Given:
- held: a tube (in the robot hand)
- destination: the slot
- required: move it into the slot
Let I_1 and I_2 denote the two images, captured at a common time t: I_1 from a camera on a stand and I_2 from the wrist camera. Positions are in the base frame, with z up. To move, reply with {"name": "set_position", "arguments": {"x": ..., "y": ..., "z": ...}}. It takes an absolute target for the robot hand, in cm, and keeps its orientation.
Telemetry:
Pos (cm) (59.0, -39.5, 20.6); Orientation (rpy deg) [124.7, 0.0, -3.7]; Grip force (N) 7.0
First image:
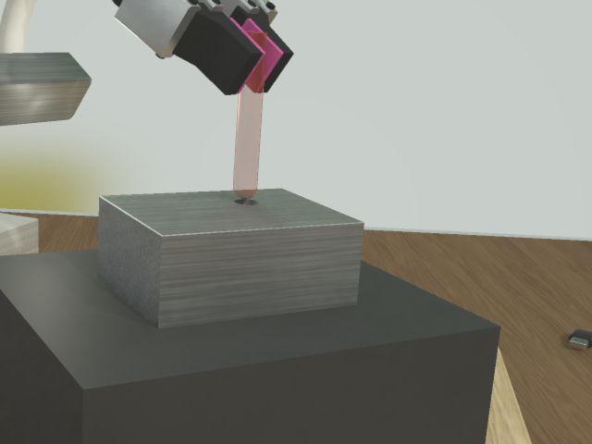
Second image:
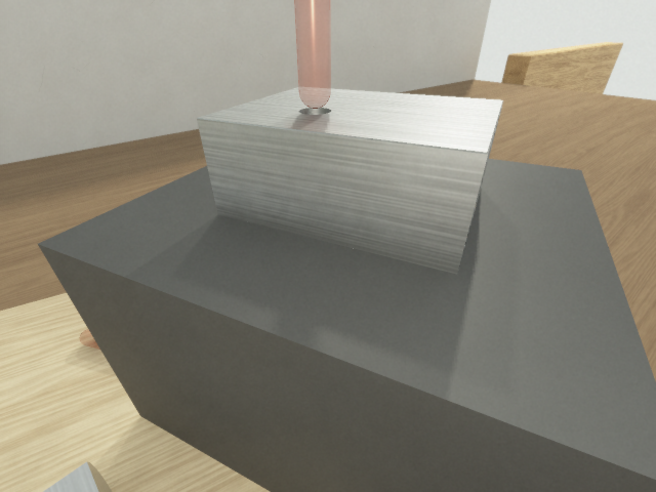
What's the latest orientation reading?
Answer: [124.7, 0.0, -3.7]
